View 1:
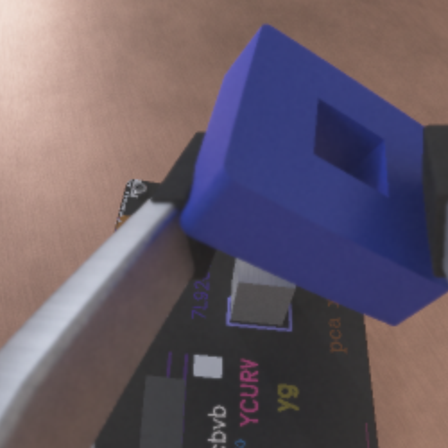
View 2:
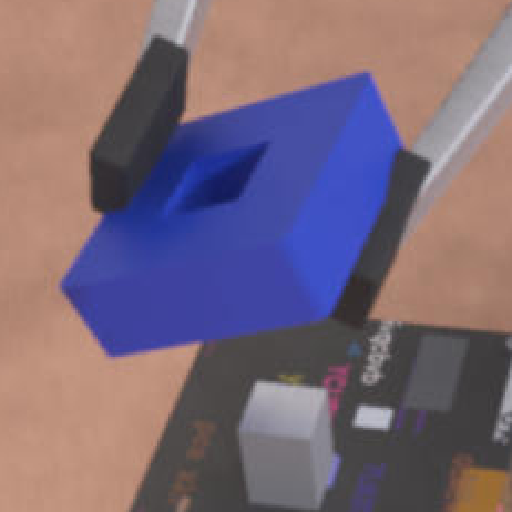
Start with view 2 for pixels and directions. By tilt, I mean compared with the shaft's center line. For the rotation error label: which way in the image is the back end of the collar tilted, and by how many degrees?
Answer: Left, 21°
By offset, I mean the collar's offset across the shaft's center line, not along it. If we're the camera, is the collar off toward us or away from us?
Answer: away from us
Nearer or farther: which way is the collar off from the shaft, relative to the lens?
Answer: Farther
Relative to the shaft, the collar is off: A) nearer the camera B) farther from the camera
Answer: B
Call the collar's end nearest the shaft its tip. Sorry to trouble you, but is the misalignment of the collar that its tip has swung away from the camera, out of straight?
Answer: No
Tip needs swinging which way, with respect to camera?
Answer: Away from the camera.
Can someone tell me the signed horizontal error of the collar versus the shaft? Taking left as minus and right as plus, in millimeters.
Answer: -1.0 mm
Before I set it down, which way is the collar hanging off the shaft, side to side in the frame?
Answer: Left
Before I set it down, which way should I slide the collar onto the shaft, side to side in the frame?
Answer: Right
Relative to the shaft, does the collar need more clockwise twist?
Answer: No.
